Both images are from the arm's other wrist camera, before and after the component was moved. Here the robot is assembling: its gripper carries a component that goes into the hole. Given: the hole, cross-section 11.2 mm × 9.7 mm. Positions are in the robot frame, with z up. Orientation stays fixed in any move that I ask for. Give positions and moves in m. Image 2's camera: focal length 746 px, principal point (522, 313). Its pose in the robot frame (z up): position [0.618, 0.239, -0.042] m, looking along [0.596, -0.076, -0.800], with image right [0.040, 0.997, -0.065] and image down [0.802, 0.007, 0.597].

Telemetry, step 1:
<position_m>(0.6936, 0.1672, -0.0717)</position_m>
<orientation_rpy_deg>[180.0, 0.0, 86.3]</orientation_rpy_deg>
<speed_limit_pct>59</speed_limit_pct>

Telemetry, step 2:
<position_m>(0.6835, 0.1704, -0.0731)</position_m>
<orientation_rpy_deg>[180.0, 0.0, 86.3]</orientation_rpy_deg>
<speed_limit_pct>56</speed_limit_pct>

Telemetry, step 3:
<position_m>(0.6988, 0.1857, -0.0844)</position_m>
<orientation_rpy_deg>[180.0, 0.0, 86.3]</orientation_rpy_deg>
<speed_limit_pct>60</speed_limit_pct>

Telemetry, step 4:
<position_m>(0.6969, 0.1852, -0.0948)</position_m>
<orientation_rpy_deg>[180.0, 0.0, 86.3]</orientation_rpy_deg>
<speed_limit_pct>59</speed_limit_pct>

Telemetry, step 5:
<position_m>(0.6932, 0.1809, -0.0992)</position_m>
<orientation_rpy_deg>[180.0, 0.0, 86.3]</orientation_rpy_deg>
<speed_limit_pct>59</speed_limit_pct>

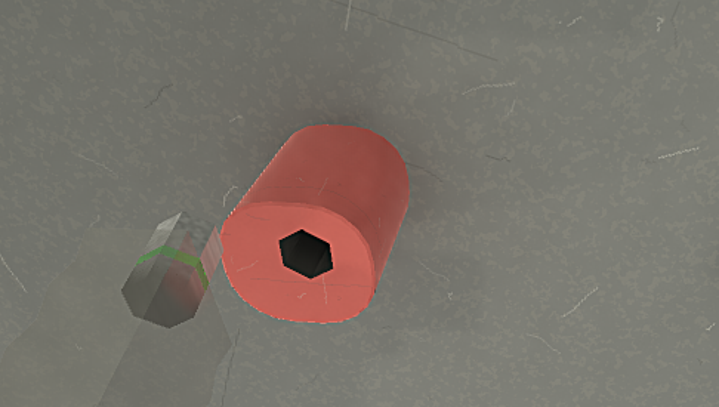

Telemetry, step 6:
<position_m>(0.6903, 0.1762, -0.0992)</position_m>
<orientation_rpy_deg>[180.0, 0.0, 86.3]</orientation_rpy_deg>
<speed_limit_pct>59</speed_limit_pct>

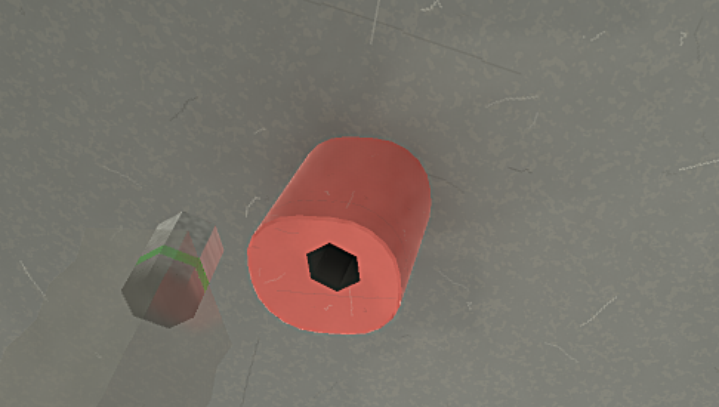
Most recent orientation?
[180.0, 0.0, 86.3]
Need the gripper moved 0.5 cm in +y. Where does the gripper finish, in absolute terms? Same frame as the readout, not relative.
(0.6903, 0.1812, -0.0992)
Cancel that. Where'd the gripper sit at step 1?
(0.6936, 0.1672, -0.0717)
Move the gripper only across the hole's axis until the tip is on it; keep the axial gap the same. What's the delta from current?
(0.0136, 0.0188, 0.0000)
